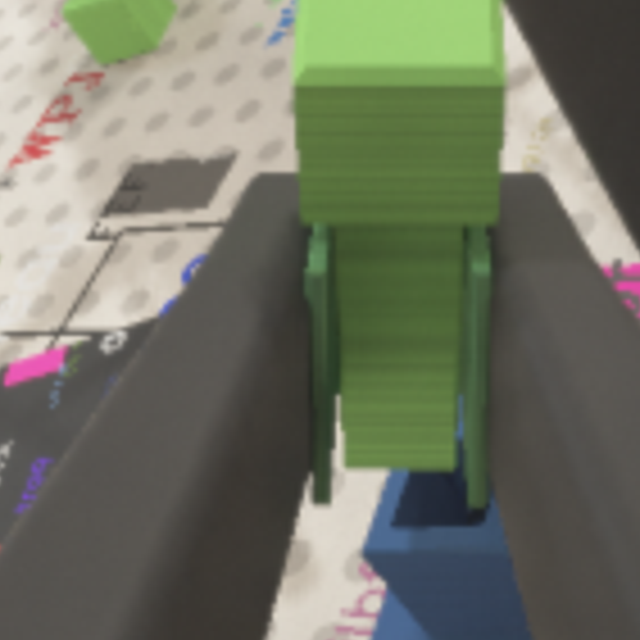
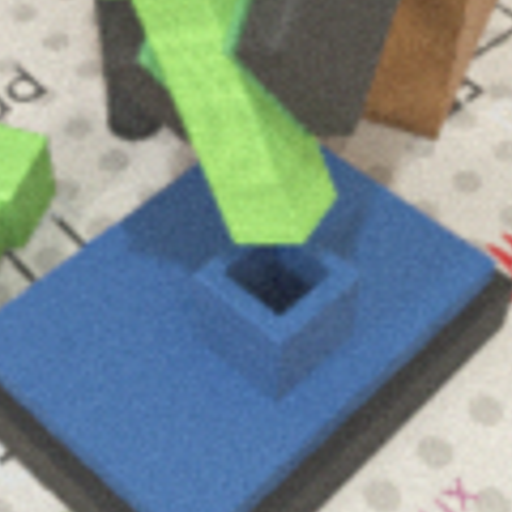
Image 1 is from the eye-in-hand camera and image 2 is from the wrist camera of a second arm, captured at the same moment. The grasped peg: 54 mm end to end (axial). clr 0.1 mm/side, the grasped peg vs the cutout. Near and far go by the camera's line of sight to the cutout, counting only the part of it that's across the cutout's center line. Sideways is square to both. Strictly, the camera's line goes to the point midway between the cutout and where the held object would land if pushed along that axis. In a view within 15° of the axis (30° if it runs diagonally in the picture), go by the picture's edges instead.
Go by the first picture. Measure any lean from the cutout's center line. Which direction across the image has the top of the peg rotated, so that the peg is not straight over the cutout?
Right
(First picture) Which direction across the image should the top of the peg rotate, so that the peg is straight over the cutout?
Left
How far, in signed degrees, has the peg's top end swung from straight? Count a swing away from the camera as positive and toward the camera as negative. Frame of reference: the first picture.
-20°
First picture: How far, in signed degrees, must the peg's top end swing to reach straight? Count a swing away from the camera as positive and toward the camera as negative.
+20°
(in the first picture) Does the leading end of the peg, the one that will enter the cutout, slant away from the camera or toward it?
away
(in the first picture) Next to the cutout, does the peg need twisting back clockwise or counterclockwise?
clockwise
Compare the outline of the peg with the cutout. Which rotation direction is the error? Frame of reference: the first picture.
Counterclockwise
